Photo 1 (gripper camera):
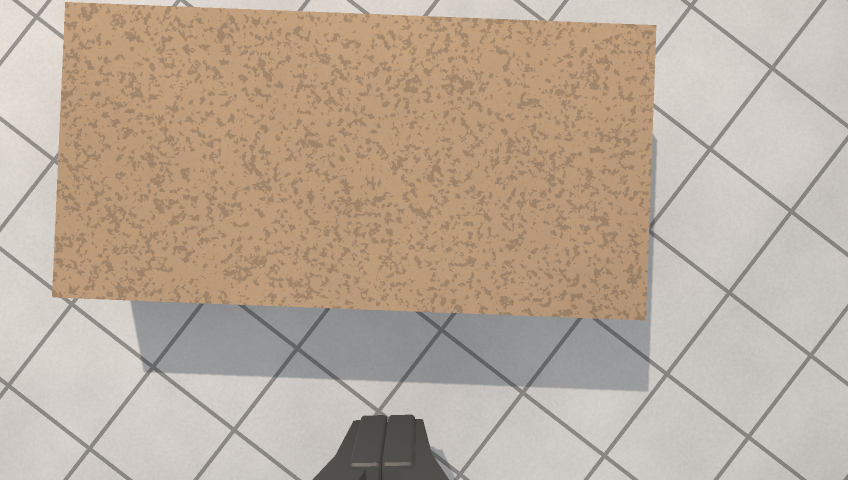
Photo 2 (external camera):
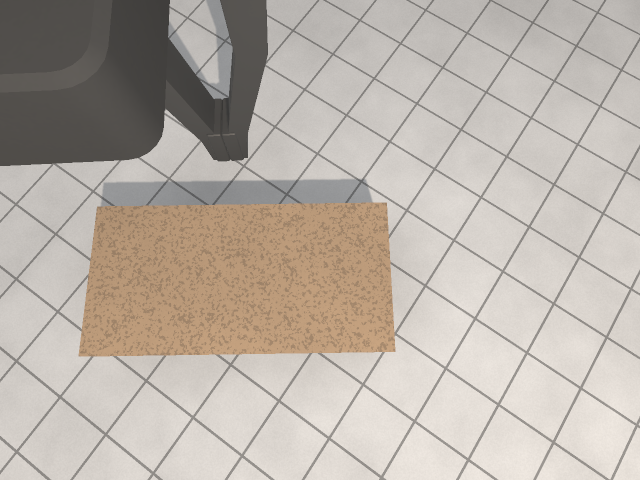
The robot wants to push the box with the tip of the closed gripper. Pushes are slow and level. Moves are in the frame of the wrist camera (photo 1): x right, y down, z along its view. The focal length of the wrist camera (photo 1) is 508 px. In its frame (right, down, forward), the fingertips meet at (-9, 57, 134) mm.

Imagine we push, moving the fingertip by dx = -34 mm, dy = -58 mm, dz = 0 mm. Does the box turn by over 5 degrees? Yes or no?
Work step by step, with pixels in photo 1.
The push goes from (389, 454) to (259, 235).
In photo 1, it goes mostly up.
The center of mass is at (362, 170).
The push's line passes left of the center of mass.
Pushing up, left of the center of mass, turns it clockwise.
Answer: Yes
